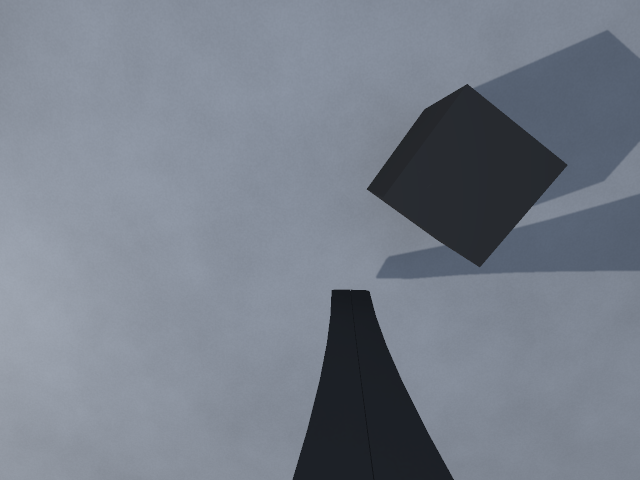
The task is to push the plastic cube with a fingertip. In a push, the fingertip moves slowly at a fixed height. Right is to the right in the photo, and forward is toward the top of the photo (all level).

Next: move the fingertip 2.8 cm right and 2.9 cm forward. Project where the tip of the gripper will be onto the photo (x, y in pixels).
(431, 218)

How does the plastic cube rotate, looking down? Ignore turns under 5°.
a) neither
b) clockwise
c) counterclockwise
c

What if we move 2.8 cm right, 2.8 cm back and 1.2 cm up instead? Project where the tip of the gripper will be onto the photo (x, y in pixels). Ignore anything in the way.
(431, 384)

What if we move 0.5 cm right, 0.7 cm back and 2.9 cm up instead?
(373, 359)
